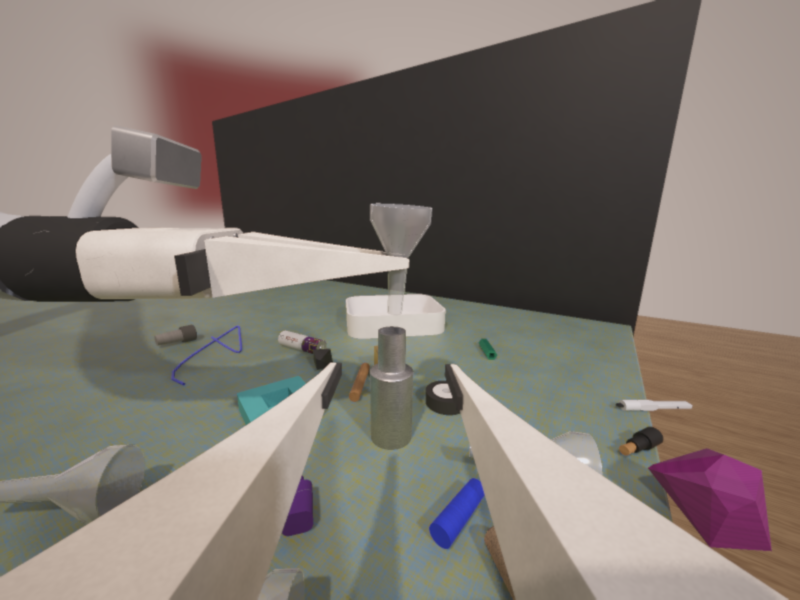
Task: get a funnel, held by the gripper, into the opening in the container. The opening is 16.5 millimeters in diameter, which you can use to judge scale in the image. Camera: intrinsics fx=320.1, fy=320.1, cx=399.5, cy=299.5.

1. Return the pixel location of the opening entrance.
(391, 330)
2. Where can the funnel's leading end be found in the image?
(394, 312)
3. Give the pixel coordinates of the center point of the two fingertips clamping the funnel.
(407, 261)
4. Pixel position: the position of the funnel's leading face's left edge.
(387, 312)
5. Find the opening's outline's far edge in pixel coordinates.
(392, 327)
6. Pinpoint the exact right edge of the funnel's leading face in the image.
(402, 312)
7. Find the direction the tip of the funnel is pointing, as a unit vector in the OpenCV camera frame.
[-0.06, 0.94, 0.33]
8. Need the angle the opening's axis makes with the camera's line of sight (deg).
70.3
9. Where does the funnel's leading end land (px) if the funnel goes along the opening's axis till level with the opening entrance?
(394, 332)
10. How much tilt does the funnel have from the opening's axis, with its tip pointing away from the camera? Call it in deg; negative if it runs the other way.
5.4
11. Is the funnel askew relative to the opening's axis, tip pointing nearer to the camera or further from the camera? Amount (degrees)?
5.4 degrees further
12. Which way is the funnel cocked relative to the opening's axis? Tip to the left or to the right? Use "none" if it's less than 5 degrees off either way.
none
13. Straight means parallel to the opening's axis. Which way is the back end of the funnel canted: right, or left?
It's canted right.
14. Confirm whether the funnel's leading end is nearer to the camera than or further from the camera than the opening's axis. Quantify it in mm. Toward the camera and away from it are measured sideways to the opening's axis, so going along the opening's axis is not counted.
Unclear from this view: probably between 9.0 mm nearer and 1.0 mm further. I'd look again from closer, or from another side.
